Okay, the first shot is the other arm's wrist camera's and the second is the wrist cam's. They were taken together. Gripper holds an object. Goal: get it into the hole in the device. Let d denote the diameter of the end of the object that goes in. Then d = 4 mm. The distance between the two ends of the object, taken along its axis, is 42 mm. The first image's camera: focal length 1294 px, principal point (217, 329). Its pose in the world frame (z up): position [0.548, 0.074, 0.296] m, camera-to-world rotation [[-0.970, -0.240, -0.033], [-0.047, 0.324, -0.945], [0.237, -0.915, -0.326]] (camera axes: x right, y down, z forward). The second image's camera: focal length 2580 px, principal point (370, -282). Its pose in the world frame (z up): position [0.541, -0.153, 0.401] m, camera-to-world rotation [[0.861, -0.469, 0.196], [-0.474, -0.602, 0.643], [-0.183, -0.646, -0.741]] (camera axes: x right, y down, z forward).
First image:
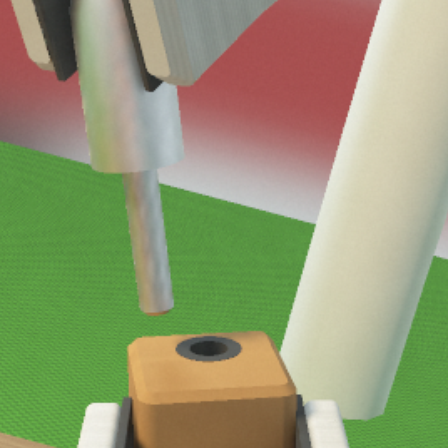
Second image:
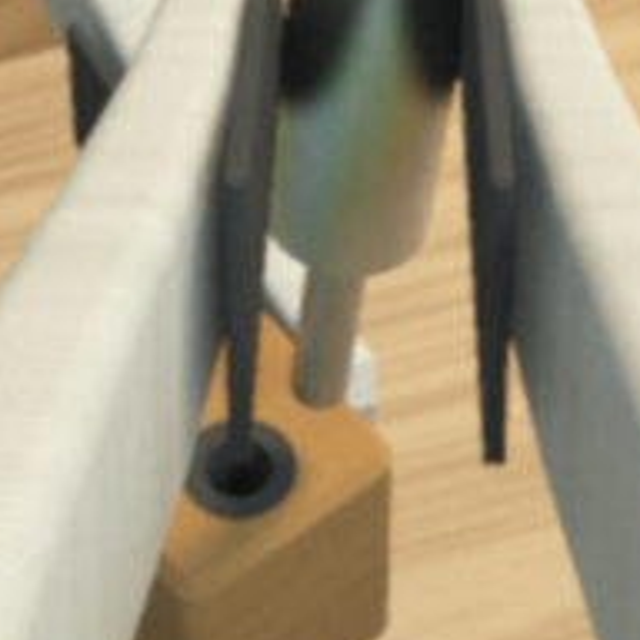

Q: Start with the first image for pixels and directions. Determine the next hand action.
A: Tilt the object's tail end 6° right, pivoting on its leading end. Shift the object 6.0 mm right. Then slide it straight in.
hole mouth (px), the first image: (208, 348)
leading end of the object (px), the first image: (157, 311)
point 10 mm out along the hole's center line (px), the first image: (208, 268)
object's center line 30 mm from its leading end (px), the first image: (124, 54)
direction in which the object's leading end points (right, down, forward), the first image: [0.11, 0.93, 0.34]
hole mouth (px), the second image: (238, 468)
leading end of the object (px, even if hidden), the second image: (317, 390)
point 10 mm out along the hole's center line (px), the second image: (234, 378)
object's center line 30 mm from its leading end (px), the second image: (367, 75)
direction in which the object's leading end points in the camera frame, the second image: [-0.11, 0.78, 0.62]
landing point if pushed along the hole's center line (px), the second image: (318, 431)
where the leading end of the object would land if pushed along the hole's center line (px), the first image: (158, 348)
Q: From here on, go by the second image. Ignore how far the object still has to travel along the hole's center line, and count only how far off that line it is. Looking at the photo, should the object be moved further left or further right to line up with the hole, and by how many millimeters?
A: Further left, 5.4 mm
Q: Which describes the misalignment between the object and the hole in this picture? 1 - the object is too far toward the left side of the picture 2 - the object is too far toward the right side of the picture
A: 2
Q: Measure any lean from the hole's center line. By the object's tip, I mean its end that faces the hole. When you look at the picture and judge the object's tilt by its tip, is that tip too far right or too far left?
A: The tip is too far left.
